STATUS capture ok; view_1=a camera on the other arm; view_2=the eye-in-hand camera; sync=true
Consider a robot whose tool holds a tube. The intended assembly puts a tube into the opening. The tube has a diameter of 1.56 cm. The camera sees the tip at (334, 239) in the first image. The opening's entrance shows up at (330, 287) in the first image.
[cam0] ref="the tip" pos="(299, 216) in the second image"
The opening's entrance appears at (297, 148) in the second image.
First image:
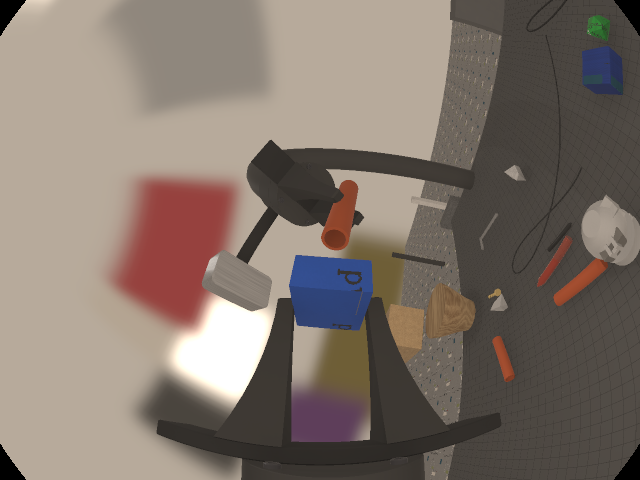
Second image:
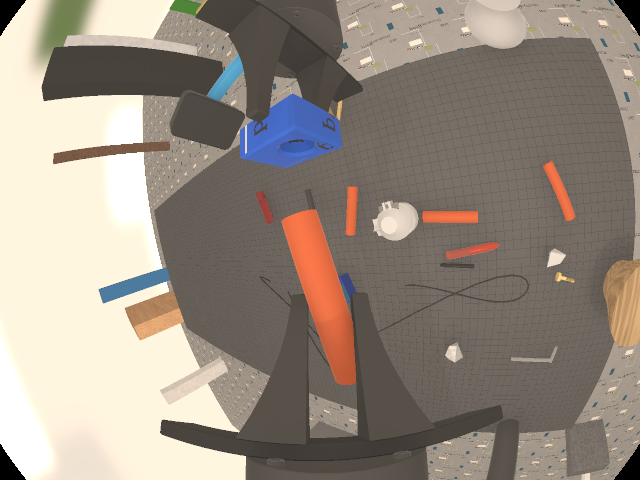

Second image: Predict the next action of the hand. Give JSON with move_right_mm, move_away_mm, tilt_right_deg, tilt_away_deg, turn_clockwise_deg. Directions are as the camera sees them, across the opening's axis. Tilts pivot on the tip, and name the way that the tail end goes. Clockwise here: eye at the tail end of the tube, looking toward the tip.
{"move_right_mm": 1.7, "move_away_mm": -2.0, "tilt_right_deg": -12, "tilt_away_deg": 3, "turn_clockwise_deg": 0}
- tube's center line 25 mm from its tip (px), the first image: (341, 217)
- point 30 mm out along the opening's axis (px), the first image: (334, 241)
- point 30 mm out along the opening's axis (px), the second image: (303, 215)
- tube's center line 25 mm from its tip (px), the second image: (317, 272)
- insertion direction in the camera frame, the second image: [-0.09, -1.00, 0.02]
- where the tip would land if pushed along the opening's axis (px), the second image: (293, 150)
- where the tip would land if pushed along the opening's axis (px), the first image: (331, 284)
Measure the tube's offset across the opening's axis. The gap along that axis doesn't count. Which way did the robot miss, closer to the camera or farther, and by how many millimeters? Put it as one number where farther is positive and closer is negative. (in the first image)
-2.6 mm
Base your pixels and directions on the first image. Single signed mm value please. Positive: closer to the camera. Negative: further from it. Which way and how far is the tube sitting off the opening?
2.6
